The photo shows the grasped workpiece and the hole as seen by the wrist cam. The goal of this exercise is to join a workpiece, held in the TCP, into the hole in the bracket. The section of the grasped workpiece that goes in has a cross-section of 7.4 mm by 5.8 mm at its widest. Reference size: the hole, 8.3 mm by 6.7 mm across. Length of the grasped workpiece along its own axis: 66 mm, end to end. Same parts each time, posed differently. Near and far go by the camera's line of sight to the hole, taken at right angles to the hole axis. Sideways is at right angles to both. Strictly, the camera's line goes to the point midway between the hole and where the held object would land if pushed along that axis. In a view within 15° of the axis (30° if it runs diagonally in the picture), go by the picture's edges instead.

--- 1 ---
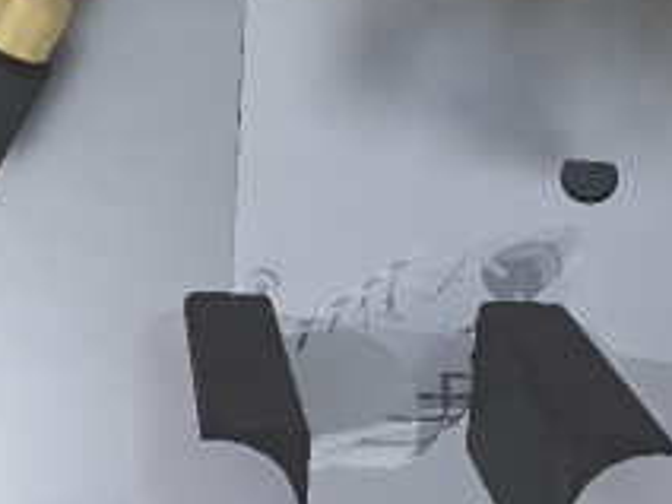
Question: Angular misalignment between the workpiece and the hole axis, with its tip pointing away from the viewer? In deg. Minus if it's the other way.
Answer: 4
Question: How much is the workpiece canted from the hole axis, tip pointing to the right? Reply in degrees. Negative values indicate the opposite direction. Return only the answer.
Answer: 19
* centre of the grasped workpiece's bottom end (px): x=556, y=243

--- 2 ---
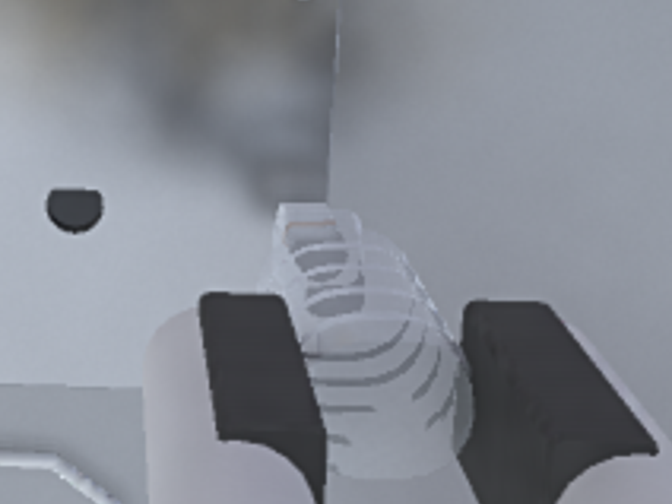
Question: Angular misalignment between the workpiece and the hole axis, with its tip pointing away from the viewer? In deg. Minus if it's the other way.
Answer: 0
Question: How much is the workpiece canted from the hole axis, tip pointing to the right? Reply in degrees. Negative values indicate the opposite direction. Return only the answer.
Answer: 0
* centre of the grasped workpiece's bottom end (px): x=303, y=216

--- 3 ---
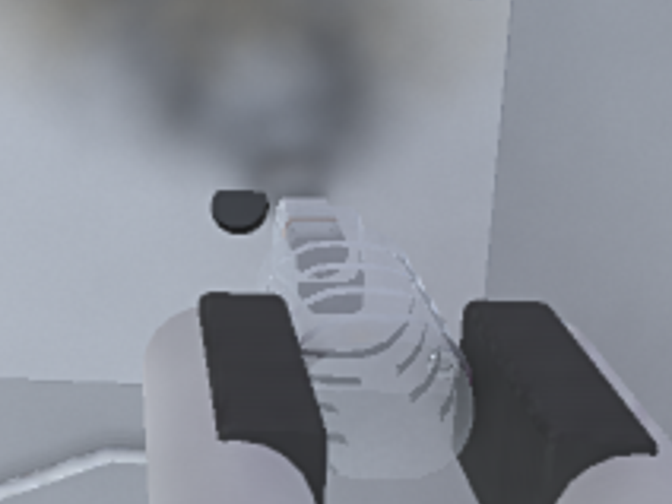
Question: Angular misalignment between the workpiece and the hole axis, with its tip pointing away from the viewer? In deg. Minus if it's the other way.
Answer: 0
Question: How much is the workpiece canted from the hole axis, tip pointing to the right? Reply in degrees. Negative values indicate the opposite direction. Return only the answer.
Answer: 0
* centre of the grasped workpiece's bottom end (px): x=303, y=211

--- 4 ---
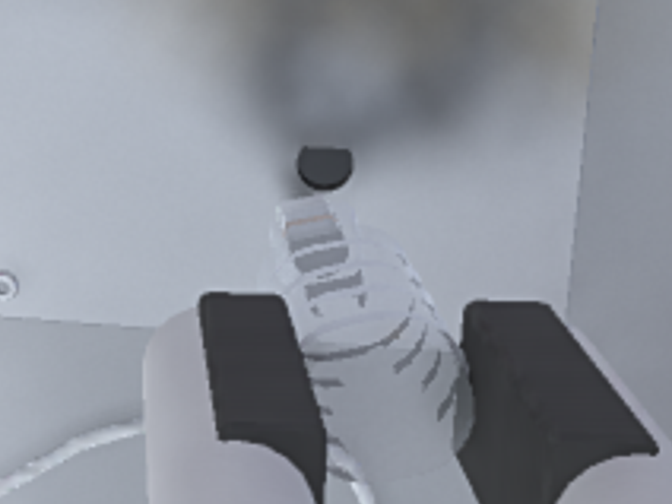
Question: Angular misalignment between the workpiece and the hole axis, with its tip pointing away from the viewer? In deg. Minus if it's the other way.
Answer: 0
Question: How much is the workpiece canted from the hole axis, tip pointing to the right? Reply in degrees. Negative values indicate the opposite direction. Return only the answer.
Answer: -8
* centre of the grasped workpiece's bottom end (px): x=303, y=211

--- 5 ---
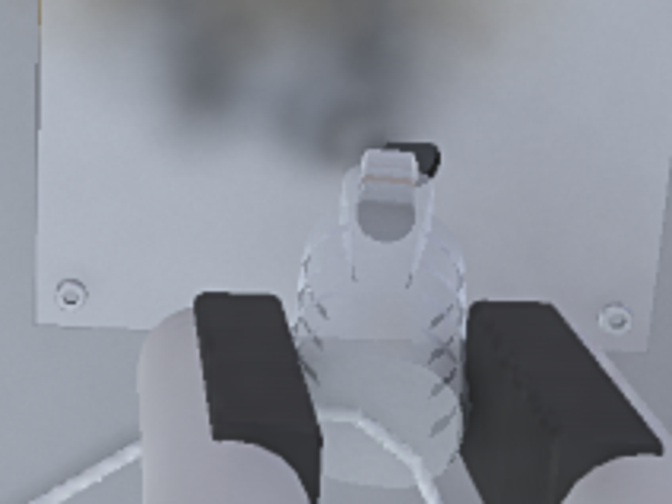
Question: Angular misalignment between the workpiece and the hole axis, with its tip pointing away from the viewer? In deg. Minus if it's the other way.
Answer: -1
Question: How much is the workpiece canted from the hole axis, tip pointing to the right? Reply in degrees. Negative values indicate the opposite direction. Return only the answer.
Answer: 11
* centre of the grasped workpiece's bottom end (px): x=388, y=163
